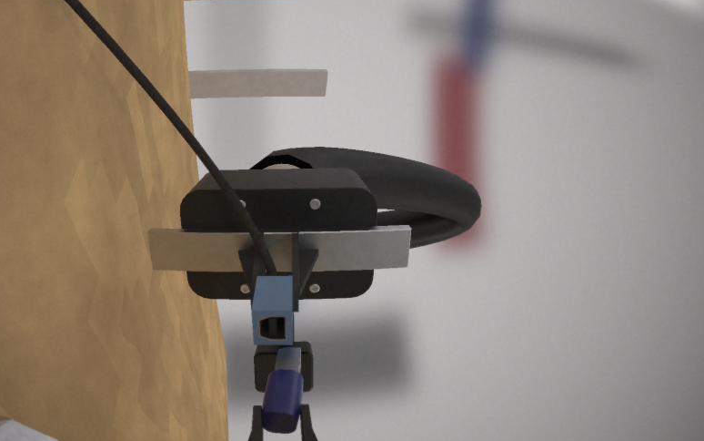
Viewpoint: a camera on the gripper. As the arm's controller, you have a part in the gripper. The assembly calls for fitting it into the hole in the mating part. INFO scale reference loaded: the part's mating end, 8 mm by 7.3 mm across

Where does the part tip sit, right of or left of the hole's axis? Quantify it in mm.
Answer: 5.8 mm right
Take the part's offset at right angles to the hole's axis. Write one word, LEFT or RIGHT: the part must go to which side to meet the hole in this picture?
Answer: LEFT
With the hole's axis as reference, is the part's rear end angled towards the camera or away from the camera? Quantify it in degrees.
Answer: 1 degree away
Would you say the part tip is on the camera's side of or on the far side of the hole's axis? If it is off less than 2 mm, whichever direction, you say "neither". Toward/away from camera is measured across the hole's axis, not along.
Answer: far side
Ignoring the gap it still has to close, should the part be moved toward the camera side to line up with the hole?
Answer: Yes
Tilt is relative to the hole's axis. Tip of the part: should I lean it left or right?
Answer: Left.
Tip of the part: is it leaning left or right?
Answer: Right.
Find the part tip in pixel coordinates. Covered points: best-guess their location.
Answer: [289, 355]
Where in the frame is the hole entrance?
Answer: [272, 328]
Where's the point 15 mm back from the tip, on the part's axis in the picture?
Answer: [284, 387]
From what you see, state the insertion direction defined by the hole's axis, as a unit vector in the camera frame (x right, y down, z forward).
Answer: [0.01, -0.22, 0.98]
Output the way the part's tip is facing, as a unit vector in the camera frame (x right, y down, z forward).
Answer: [0.11, -0.24, 0.97]
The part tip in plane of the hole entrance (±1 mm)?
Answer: yes
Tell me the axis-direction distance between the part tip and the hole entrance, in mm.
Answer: 0.5
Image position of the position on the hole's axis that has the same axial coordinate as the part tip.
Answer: [272, 329]
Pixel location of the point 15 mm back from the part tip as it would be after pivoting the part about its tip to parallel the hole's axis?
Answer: [289, 386]
